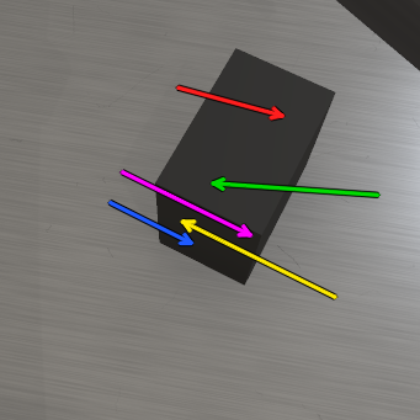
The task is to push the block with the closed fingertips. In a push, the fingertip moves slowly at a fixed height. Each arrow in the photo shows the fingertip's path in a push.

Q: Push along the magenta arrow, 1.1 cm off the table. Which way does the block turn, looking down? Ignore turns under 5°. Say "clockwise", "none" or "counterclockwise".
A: counterclockwise

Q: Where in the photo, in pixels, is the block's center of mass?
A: [240, 173]

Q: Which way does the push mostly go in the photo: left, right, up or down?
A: right
